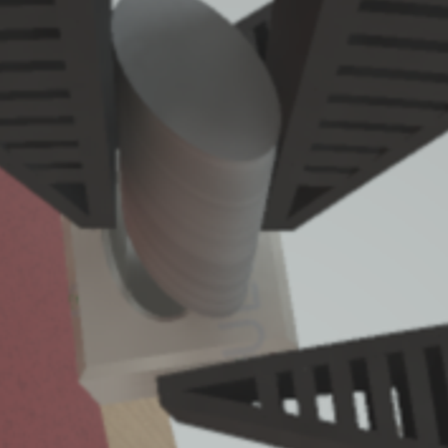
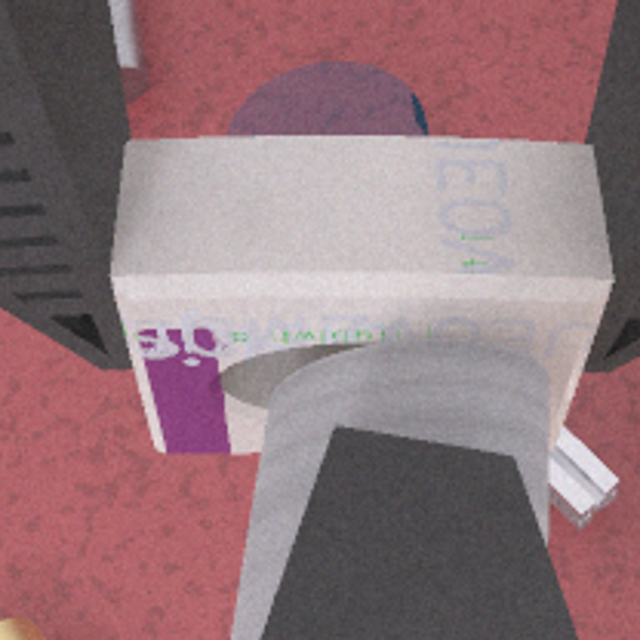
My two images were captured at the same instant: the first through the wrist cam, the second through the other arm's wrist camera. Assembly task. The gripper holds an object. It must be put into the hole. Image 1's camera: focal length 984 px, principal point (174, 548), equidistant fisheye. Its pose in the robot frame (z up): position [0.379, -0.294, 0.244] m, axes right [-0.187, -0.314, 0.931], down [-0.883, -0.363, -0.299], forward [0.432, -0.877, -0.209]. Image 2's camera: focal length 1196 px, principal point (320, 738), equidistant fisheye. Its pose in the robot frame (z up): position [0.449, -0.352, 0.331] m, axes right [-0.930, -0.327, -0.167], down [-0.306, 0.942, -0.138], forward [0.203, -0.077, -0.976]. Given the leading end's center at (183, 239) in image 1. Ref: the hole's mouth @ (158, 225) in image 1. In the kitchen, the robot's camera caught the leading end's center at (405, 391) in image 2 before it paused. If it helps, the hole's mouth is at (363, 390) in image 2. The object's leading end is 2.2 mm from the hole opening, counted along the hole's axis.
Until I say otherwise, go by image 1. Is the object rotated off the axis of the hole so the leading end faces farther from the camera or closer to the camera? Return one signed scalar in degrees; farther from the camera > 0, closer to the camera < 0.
-4.6
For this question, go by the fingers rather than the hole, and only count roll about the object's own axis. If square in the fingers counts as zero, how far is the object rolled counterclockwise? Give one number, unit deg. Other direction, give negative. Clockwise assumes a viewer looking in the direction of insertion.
27.9
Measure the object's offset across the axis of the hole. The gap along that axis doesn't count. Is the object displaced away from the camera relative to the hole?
No
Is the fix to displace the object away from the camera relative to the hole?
Yes
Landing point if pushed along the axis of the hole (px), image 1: (185, 245)
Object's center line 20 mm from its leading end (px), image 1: (188, 159)
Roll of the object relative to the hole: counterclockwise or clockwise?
Counterclockwise
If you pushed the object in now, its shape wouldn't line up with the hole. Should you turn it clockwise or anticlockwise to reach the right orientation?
Turn it clockwise.
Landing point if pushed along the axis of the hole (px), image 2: (405, 371)
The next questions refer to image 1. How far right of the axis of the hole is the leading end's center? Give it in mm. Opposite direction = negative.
2.8
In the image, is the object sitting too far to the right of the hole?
Yes
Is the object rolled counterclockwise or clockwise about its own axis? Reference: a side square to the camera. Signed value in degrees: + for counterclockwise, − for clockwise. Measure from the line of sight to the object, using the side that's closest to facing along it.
31.0
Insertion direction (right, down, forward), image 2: [0.00, -0.97, 0.26]
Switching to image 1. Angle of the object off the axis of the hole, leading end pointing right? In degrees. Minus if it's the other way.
-9.4
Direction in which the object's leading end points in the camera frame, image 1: [-0.02, 0.19, 0.98]
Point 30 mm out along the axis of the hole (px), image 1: (122, 125)
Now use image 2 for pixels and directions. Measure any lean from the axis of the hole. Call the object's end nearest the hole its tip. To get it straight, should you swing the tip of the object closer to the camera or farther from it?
closer
